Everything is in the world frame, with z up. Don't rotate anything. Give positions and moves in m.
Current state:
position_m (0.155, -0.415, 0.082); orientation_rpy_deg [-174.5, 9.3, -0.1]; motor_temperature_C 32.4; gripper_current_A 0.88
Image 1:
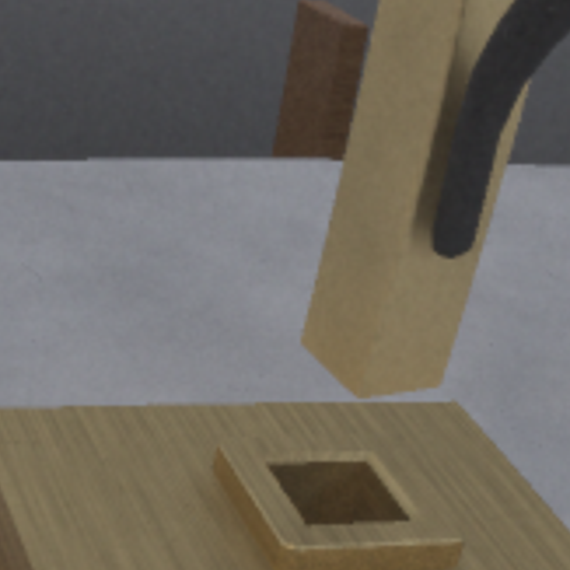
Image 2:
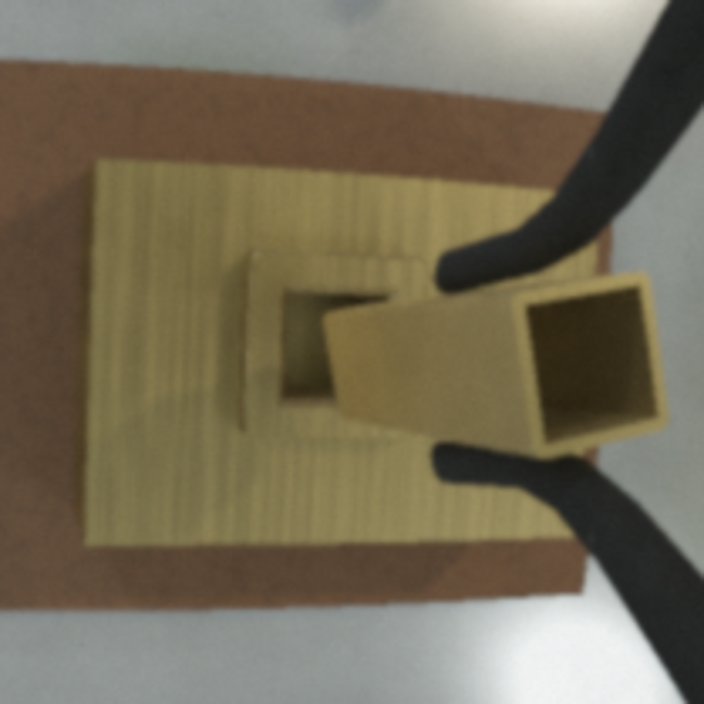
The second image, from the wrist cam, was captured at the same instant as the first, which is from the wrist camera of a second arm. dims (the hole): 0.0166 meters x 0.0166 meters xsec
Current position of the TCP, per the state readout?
(0.155, -0.415, 0.082)
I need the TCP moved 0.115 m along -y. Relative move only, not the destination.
(0.000, -0.115, 0.000)
